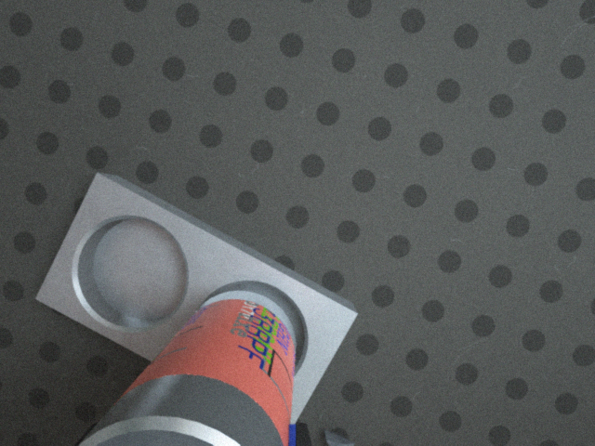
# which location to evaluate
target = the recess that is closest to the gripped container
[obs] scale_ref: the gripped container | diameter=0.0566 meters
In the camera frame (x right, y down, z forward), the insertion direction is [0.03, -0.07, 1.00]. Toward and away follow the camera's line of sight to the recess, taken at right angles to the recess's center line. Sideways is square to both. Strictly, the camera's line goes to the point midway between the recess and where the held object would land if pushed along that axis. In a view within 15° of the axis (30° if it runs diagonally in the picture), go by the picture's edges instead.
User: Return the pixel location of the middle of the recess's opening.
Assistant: (249, 338)
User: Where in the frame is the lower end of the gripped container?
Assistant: (241, 342)
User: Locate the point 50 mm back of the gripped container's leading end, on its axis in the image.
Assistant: (217, 399)
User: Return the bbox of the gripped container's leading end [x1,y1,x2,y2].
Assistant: [191, 293, 291, 389]
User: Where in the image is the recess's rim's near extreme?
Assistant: (271, 289)
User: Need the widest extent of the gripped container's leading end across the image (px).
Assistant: 102 px
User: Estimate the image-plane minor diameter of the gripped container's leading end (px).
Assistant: 95 px
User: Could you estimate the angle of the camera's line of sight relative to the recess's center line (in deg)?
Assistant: 23°
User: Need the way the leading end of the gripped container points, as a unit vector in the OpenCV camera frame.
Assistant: [0.03, -0.13, 0.99]
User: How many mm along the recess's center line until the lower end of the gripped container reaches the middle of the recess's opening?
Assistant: 10.4 mm
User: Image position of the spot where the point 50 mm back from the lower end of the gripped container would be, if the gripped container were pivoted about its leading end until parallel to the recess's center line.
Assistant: (217, 393)
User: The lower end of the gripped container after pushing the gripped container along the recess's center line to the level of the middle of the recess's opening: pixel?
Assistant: (244, 335)
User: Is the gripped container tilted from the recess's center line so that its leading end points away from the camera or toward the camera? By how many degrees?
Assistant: Toward, 3°
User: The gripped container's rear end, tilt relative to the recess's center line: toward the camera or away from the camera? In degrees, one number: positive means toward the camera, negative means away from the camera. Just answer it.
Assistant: -3
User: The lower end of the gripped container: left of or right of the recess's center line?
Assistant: Left
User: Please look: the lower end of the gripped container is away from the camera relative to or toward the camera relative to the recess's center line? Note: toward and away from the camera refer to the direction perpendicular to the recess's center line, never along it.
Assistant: Toward
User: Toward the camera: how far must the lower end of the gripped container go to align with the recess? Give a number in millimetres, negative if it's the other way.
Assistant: -0.8
